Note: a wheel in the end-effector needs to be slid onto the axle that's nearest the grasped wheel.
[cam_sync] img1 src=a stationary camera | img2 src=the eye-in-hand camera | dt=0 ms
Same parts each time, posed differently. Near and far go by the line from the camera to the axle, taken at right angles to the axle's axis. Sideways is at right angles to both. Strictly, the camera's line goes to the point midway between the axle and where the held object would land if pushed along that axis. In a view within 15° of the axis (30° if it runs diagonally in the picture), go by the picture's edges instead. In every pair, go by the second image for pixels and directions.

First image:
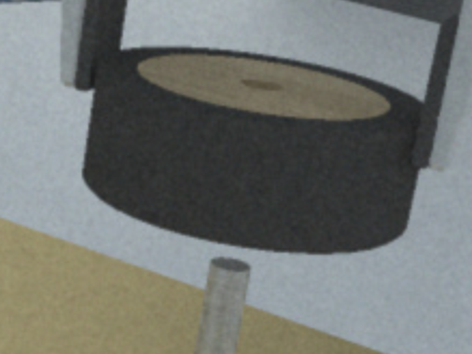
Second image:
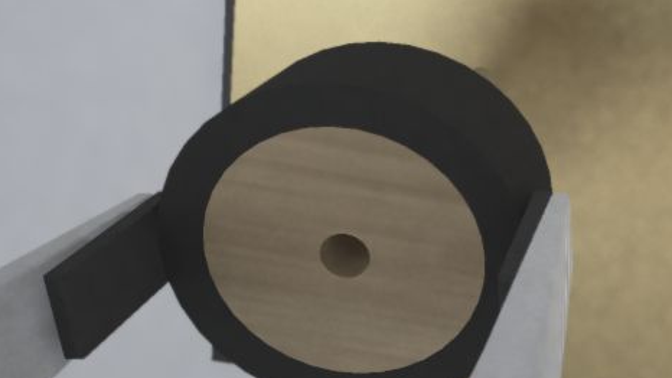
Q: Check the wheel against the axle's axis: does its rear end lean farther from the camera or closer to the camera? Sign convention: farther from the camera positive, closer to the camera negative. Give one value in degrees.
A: 0
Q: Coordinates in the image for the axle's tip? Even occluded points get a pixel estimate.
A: (418, 161)

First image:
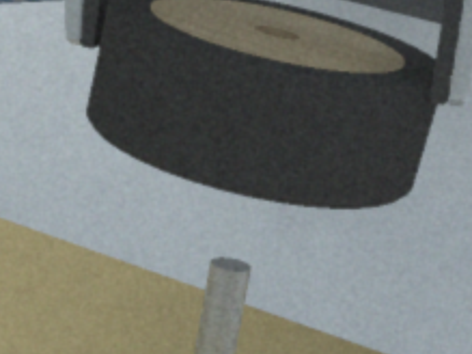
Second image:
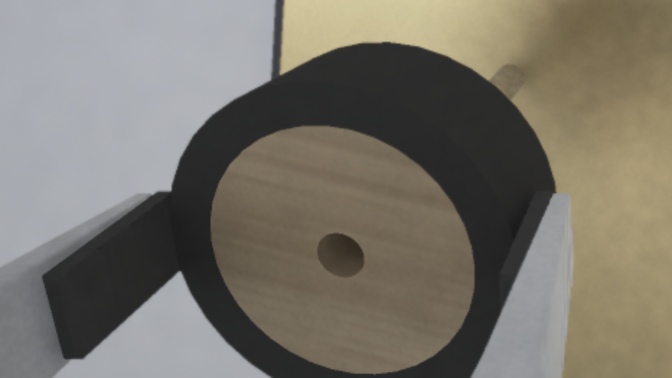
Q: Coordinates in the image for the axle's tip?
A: (449, 150)

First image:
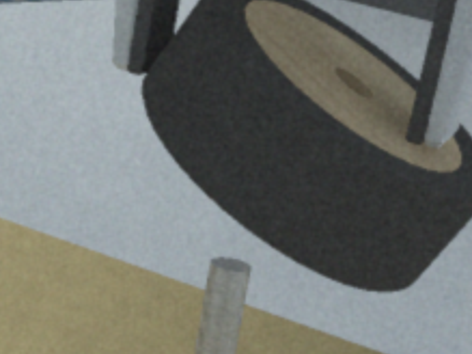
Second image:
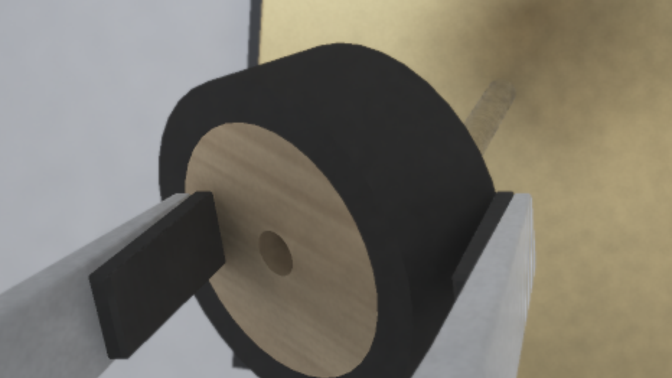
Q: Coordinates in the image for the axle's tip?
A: (452, 172)

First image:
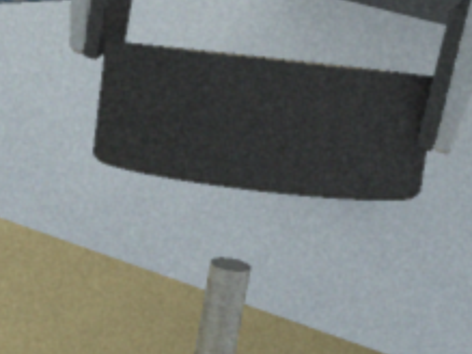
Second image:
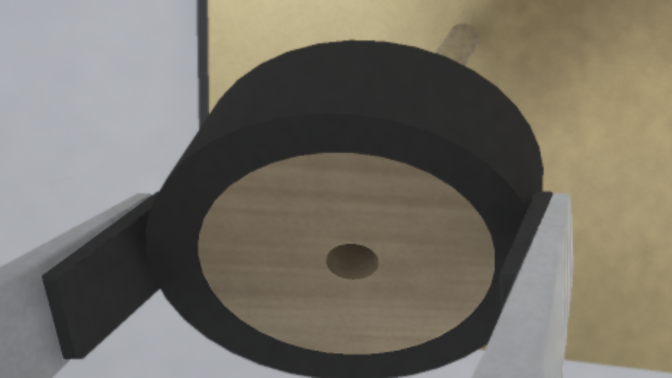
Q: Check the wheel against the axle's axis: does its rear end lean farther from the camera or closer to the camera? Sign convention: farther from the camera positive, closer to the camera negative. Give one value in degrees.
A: 5
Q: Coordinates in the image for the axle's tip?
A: (410, 122)

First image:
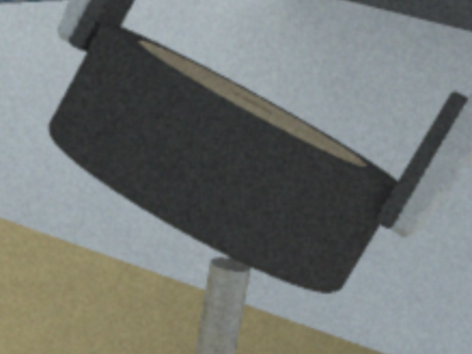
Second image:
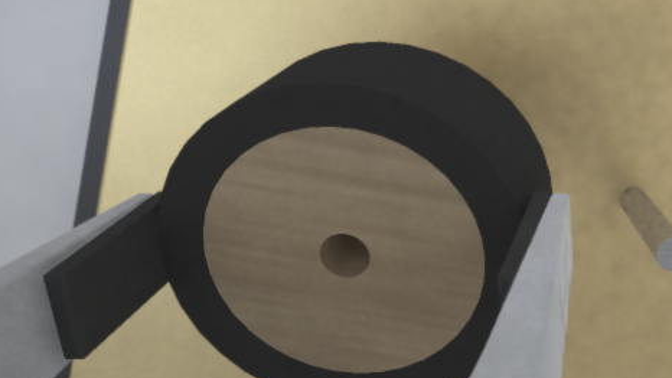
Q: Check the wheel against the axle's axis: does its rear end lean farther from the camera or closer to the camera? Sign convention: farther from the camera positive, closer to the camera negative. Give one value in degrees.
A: 19
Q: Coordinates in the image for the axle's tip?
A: (372, 233)
